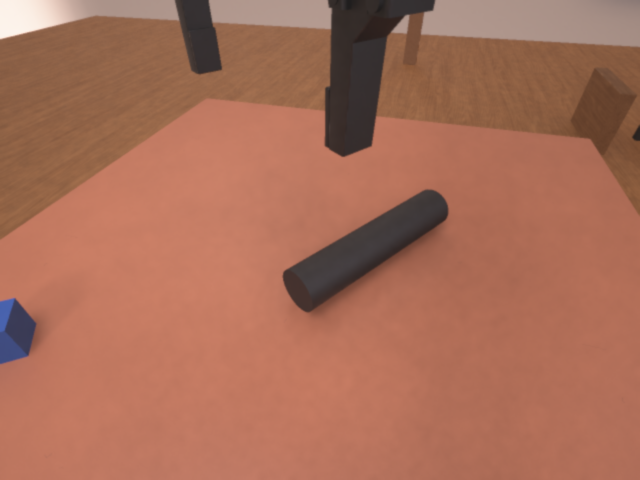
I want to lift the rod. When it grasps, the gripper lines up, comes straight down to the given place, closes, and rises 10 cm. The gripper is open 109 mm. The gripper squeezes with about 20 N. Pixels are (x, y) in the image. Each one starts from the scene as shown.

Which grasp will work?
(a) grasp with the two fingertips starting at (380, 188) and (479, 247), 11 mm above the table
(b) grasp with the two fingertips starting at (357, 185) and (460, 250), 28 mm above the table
(a)

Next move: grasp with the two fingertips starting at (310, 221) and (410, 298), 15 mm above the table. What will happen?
It's held firmly, and lifts cleanly.

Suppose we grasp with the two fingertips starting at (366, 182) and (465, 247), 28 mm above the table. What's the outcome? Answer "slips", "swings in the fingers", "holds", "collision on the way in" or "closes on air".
slips

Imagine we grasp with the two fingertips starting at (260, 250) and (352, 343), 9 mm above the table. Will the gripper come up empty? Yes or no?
No

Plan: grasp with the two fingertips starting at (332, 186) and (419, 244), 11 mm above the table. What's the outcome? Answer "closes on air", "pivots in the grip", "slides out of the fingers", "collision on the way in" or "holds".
holds

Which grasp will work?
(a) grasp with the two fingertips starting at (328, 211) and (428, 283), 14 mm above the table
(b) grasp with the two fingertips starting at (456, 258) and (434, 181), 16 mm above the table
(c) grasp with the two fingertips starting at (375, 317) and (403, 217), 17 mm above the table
(a)

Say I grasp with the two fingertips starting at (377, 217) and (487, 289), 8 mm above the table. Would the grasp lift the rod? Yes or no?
Yes
